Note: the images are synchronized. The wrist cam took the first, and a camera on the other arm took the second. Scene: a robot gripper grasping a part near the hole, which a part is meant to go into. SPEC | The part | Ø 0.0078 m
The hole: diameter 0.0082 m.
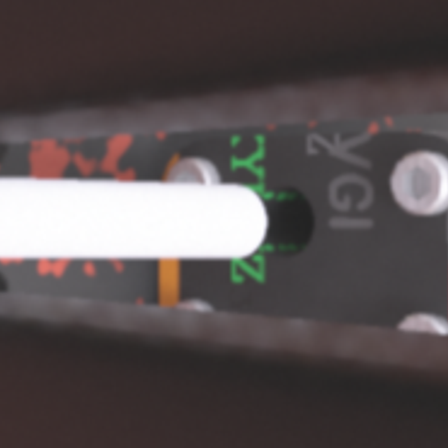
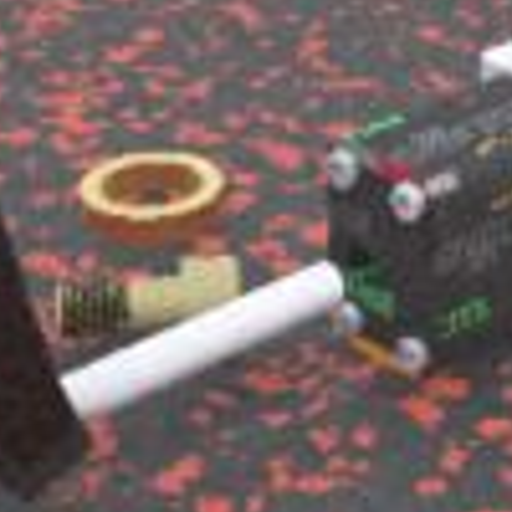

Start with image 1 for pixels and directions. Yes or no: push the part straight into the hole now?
Yes. It's lined up and straight, so guide it straight in.
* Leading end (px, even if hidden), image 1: (237, 221)
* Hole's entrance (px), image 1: (282, 221)
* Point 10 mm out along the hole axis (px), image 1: (222, 221)
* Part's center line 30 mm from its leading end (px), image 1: (40, 218)
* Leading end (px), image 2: (330, 284)
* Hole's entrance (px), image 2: (364, 268)
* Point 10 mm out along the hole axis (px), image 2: (320, 289)
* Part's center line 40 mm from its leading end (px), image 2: (138, 371)
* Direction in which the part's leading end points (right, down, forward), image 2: [0.74, -0.39, 0.55]
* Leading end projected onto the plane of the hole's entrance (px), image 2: (364, 268)
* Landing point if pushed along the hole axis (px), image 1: (282, 221)
